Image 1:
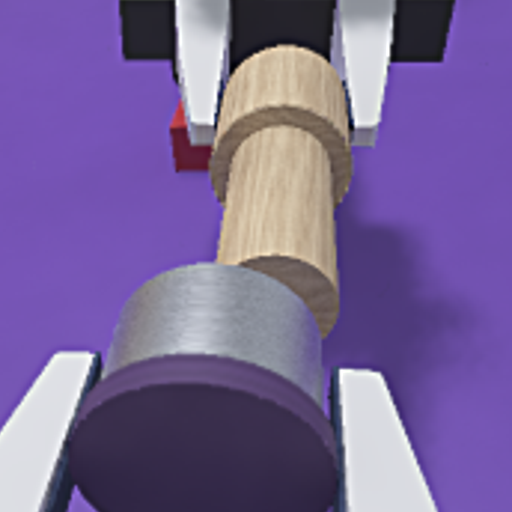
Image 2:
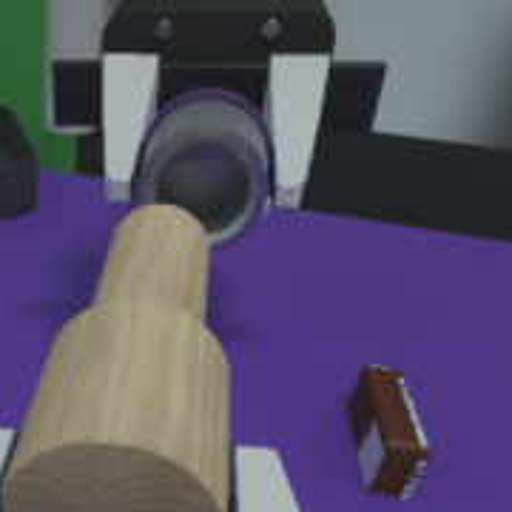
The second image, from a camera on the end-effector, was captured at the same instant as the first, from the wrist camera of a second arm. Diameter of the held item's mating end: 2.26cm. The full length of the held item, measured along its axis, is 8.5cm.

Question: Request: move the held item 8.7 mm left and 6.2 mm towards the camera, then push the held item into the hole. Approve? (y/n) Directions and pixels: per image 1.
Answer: Yes. It's already straight, so go ahead.

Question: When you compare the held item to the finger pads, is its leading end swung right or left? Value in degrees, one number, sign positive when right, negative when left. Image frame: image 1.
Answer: -1

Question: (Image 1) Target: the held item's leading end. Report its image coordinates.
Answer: (273, 308)

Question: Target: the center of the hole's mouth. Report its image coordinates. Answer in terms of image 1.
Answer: (216, 348)

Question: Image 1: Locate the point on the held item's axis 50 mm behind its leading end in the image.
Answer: (280, 172)

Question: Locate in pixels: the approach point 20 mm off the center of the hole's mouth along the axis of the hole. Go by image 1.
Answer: (226, 272)

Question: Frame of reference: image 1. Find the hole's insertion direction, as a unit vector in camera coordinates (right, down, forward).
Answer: [-0.13, 0.68, -0.72]

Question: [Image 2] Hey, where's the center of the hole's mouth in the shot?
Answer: (201, 193)

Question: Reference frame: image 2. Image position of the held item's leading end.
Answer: (159, 252)

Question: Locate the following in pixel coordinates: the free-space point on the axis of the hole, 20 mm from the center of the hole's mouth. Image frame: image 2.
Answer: (198, 229)

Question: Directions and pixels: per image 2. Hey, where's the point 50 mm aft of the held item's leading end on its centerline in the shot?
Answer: (136, 380)

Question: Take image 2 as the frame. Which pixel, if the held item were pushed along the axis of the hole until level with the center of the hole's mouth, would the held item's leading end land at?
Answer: (165, 218)

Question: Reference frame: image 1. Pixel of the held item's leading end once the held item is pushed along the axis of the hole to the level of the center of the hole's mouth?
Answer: (270, 382)

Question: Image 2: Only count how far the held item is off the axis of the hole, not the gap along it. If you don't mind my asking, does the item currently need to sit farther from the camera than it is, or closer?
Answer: closer

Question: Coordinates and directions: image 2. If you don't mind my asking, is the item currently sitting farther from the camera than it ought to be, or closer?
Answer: farther
